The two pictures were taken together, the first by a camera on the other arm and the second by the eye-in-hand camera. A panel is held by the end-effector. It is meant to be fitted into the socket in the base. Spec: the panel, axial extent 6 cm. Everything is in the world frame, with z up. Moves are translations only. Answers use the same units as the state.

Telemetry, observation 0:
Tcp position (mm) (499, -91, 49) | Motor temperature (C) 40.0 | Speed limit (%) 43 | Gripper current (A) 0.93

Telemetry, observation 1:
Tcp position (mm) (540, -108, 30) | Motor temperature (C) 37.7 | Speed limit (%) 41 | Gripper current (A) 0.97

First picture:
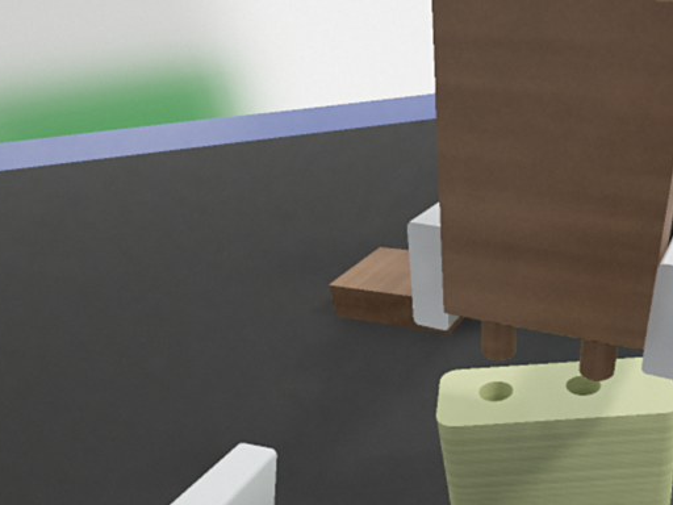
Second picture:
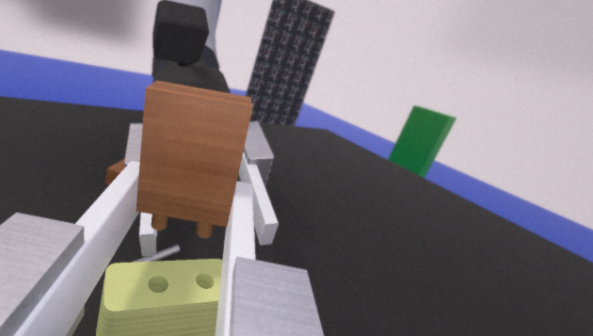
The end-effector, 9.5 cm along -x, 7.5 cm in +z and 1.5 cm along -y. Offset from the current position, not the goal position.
(-95, -15, 75)
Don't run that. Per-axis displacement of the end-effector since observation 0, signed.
(41, -17, -19)
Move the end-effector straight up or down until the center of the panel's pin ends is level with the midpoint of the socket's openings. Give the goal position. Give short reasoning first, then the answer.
Now at (540, -108, 30)
Move by (0, 0, -15)
x: 540 + 0 = 540
y: -108 + 0 = -108
z: 30 - 15 = 15
=> (540, -108, 15)
